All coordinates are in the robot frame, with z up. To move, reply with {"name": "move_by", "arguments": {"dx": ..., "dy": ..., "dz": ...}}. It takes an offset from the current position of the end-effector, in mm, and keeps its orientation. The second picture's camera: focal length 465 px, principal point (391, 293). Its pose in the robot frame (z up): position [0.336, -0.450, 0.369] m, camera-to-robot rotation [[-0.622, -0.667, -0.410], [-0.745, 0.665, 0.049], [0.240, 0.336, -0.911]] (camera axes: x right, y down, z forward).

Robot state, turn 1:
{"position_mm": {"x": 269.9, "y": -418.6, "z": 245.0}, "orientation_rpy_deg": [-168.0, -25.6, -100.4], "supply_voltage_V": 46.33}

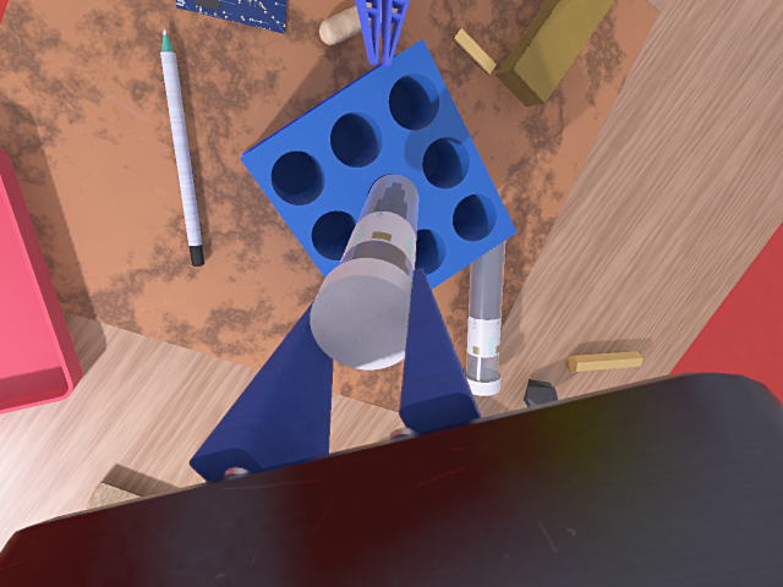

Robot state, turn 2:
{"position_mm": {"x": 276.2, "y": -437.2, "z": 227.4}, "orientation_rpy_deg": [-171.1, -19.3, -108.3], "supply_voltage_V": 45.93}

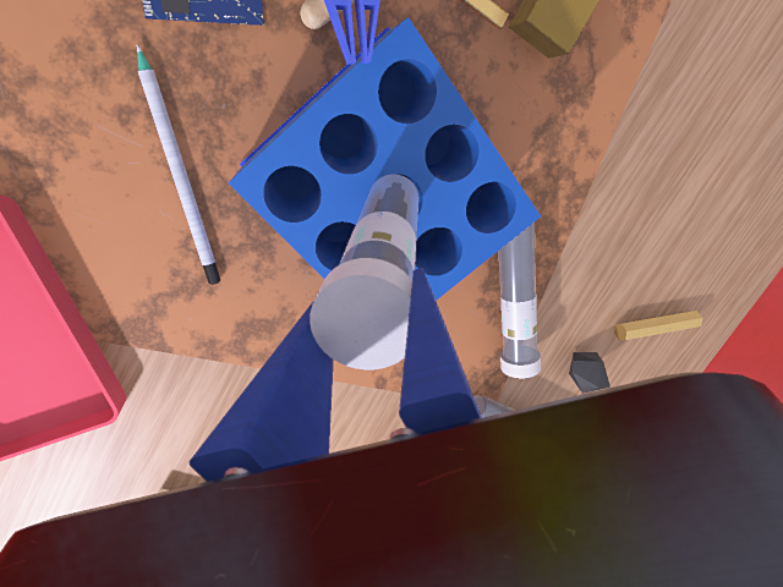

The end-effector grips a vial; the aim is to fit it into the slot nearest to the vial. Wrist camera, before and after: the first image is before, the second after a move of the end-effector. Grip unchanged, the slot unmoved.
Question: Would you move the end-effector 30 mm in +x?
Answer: {"name": "move_by", "arguments": {"dx": 30.0, "dy": 0.0, "dz": 0.0}}
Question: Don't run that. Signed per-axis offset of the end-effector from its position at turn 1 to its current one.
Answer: {"x": 6.3, "y": -18.6, "z": -17.6}
